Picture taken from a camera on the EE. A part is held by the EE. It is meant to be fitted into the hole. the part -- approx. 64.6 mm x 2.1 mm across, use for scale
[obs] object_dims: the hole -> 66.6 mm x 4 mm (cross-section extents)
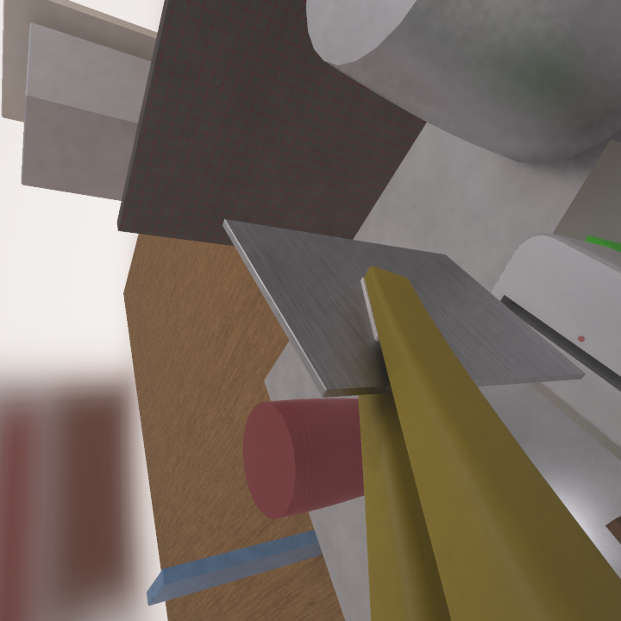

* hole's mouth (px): (573, 350)
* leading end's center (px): (503, 307)
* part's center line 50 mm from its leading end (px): (392, 299)
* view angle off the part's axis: 34°
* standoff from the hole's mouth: 0.025 m
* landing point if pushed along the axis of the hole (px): (545, 311)
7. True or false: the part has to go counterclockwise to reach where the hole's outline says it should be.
True.
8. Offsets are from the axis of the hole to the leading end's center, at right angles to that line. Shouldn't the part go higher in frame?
No
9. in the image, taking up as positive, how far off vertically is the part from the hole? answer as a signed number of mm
+13 mm
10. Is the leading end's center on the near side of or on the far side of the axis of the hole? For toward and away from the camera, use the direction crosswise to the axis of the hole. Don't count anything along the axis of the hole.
far side
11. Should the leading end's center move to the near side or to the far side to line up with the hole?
near side
